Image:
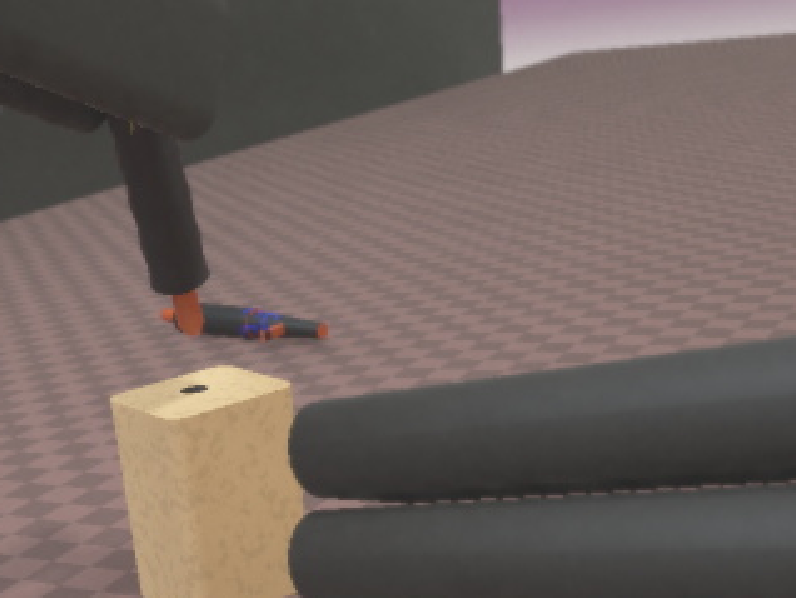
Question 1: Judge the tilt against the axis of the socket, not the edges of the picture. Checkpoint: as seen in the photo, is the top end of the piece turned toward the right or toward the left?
left
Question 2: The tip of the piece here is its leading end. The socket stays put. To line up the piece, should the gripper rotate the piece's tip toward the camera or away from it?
Rotate the tip 17° toward the camera.
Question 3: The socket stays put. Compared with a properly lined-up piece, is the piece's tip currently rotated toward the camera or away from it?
The tip is rotated 17° away from the camera.
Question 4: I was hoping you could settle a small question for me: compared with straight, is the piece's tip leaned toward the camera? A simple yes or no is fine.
No
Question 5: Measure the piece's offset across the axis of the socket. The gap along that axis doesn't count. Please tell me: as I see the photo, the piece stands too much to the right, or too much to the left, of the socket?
Too much to the right
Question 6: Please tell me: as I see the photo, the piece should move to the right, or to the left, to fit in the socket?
To the left
